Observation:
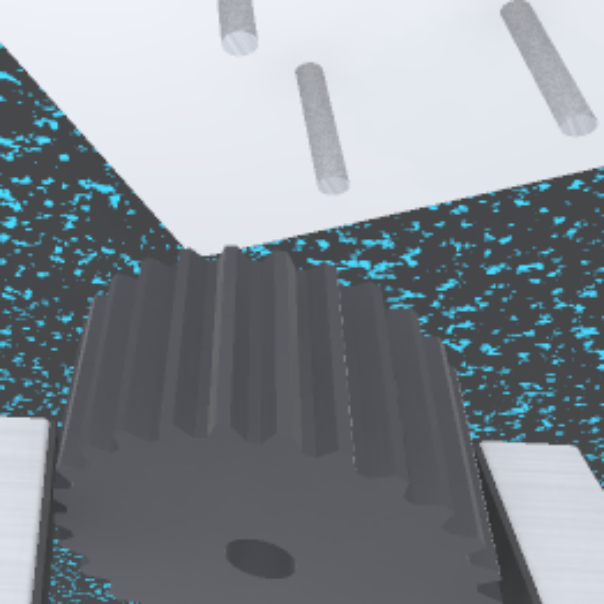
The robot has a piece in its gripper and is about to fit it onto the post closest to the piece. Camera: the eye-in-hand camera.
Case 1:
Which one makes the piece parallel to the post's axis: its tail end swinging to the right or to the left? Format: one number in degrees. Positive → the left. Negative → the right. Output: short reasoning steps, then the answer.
Leading end at (261, 372)
10 mm back along its center line: (260, 483)
If it were straight, that would be at (273, 492)
The difference has a component of 11.9 px to the left
At about 10.45 px/mm, that's 11.9 / 10.45 = 1.1 mm
Its tail end leans asin(1.1 / 10) = 6° that way, so its leading end points to the right
Answer: -6
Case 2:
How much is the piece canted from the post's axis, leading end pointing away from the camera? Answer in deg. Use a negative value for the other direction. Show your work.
If it were straight, the piece would be seen about 69° from end-on
It's seen about 60° from end-on
Its tail end leans 69 - 60 = 9° nearer to the camera, so its leading end points further from the camera
Answer: 9
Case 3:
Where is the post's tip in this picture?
(239, 43)
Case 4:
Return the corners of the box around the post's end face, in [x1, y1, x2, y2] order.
[221, 31, 258, 56]
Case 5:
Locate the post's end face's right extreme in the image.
(258, 42)
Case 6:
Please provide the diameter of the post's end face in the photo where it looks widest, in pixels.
37 px
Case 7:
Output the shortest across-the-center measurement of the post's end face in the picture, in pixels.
25 px
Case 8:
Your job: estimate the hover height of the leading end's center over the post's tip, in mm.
44.6 mm
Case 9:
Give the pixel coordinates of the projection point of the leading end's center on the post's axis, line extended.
(279, 369)
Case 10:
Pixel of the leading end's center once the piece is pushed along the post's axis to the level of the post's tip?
(227, 47)
